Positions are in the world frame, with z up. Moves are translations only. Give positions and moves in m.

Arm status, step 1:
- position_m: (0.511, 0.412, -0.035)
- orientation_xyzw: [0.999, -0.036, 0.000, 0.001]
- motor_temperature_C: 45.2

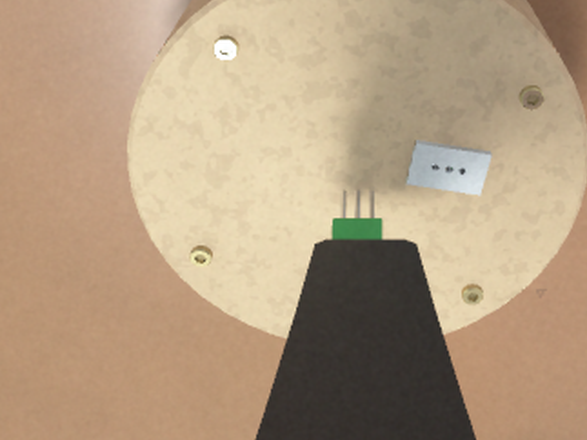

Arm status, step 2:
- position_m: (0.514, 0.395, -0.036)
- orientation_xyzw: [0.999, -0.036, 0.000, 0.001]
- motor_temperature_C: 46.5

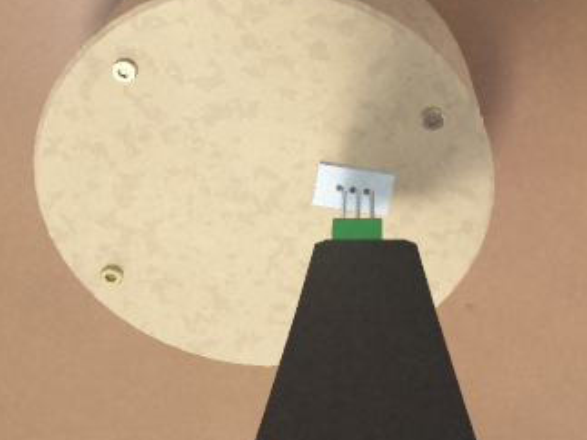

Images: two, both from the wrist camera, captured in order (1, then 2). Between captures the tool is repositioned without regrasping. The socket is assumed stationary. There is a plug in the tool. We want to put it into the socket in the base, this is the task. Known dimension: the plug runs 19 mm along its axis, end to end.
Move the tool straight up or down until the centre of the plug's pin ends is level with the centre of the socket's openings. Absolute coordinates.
(0.514, 0.395, -0.036)

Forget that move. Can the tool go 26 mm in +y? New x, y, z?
(0.514, 0.421, -0.036)

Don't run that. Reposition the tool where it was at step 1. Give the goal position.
(0.511, 0.412, -0.035)

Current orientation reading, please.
[0.999, -0.036, 0.000, 0.001]
